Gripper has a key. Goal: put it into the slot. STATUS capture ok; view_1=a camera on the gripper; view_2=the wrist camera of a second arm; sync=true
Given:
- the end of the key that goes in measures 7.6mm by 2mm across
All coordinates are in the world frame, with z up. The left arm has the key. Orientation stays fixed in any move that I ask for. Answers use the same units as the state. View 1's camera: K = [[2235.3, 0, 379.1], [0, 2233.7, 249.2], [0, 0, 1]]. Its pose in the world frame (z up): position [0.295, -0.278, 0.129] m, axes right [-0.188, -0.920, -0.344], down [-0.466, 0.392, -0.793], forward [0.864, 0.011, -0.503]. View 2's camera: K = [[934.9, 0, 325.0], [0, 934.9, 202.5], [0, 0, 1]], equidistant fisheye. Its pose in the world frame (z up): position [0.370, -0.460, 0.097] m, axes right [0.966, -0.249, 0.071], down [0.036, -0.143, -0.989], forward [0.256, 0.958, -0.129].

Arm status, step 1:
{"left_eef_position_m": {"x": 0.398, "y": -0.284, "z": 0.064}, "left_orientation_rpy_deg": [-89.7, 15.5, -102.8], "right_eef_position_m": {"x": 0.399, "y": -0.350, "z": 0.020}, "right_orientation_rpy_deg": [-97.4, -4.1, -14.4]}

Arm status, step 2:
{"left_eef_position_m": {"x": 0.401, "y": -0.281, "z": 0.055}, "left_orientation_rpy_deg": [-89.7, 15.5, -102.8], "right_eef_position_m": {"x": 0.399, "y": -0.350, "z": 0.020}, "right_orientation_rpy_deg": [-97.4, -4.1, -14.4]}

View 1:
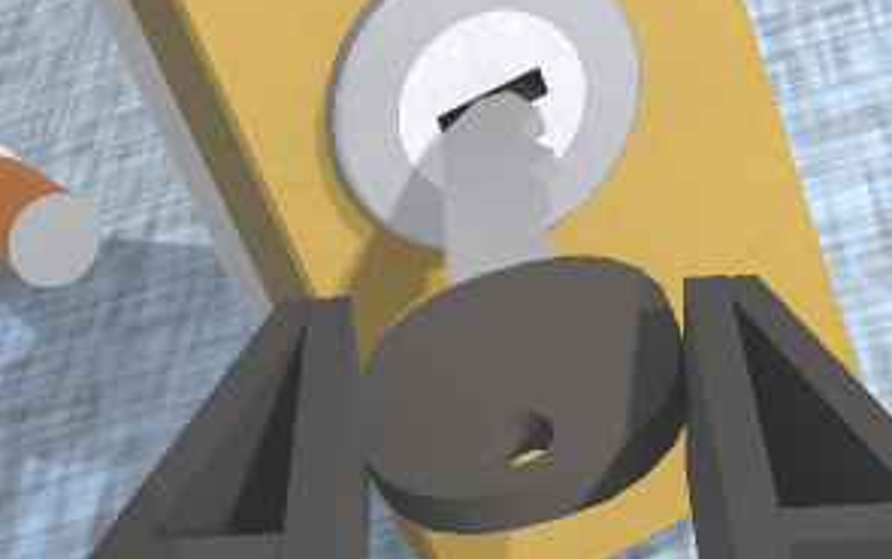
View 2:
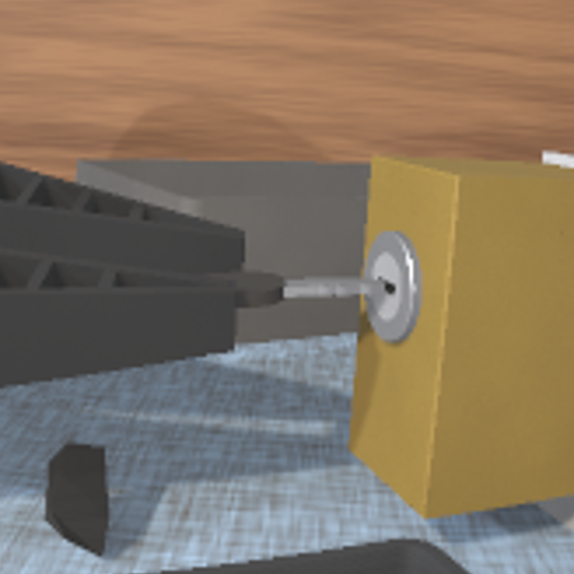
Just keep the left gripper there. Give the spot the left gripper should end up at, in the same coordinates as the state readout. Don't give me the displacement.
{"x": 0.401, "y": -0.281, "z": 0.055}

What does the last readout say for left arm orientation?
[-89.7, 15.5, -102.8]
